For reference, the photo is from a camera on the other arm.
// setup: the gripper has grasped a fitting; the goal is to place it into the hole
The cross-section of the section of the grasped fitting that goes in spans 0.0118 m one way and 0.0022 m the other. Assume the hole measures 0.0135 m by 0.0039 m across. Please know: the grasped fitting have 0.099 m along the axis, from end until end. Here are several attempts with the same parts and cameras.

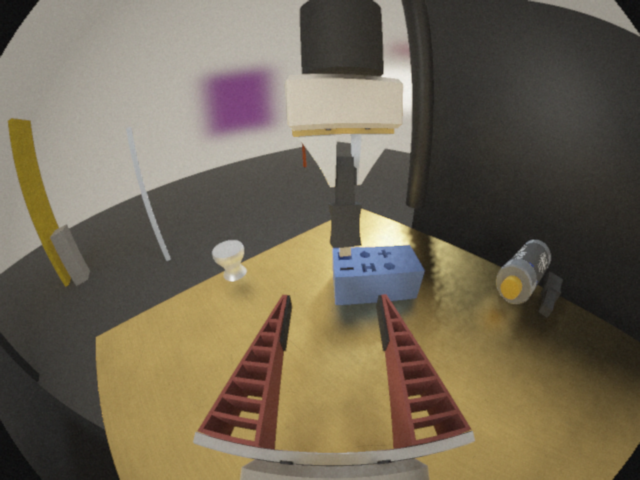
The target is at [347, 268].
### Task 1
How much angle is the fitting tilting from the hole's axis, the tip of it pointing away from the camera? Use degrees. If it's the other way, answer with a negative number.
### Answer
-15
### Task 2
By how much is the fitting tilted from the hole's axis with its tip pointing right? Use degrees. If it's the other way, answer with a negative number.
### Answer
1
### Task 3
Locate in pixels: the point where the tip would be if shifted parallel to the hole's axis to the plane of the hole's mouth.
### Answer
[345, 266]
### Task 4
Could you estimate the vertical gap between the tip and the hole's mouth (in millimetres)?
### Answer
14.6 mm

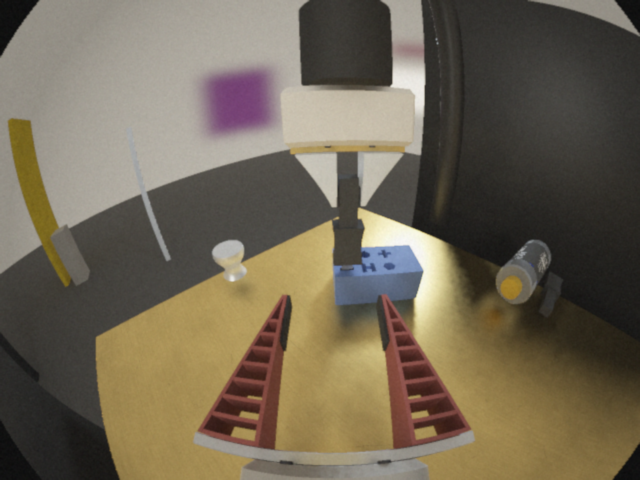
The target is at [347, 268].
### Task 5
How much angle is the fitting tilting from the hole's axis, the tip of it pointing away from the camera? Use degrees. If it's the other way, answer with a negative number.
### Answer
0
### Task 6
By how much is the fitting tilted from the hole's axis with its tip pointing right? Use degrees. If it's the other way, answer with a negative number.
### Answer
0
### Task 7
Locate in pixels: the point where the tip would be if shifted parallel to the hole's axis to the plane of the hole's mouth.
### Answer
[347, 268]
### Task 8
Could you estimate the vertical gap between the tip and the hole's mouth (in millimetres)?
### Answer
0.2 mm

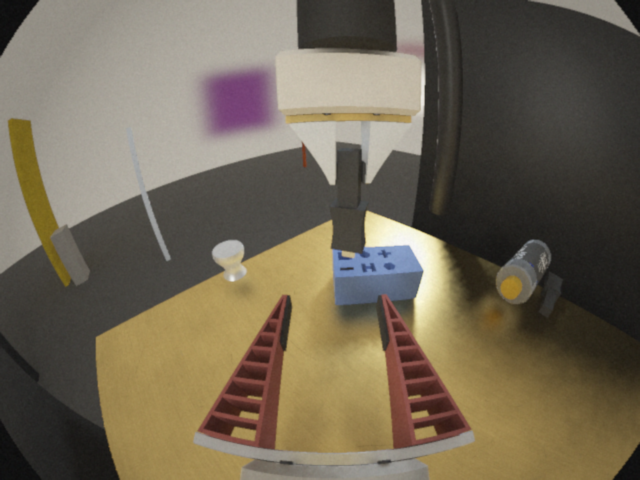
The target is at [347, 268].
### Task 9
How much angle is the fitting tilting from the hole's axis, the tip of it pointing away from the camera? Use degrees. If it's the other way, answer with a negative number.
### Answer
0
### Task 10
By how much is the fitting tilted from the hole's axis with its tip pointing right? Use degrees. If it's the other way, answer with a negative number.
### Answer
0
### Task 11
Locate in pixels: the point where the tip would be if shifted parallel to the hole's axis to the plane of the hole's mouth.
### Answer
[347, 276]
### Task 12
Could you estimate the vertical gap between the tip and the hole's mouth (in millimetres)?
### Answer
25.4 mm

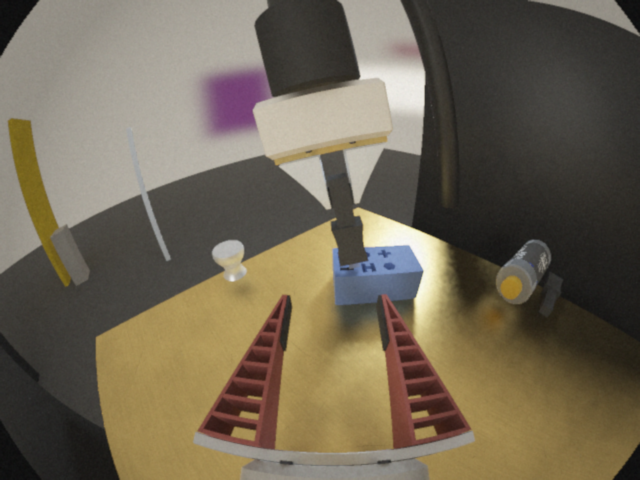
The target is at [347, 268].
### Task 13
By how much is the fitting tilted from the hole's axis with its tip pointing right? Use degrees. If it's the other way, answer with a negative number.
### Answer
10
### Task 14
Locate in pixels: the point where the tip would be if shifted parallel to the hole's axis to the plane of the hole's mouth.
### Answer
[354, 268]
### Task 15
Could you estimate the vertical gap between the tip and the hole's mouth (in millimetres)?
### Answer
1.7 mm

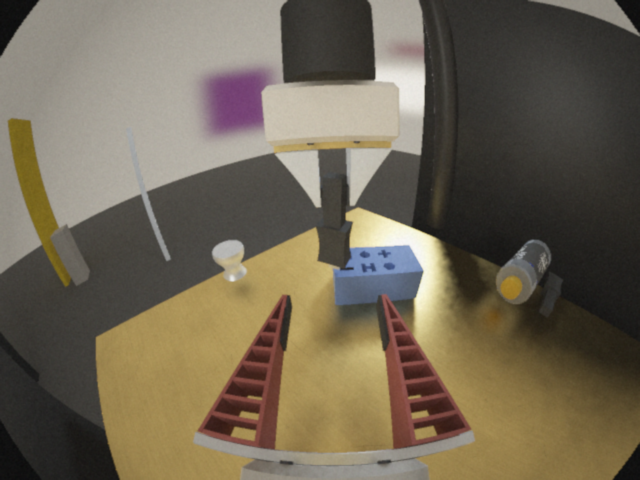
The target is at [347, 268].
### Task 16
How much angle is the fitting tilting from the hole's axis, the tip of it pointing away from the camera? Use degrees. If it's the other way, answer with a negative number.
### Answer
3
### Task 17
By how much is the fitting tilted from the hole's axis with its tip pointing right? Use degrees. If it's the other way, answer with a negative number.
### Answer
-1
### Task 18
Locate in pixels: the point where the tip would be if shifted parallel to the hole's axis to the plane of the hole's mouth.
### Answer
[334, 270]
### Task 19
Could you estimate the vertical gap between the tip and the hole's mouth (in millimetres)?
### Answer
3.1 mm
